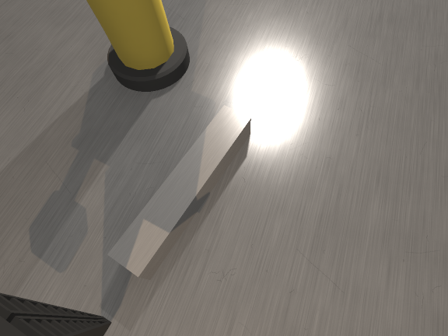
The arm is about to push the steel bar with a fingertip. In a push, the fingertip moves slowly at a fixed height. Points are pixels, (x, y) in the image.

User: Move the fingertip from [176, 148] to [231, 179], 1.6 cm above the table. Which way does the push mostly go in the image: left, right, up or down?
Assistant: right

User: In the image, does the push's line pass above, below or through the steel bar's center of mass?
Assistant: Above it

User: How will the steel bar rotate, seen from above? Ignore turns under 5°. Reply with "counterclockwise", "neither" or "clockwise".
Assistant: clockwise
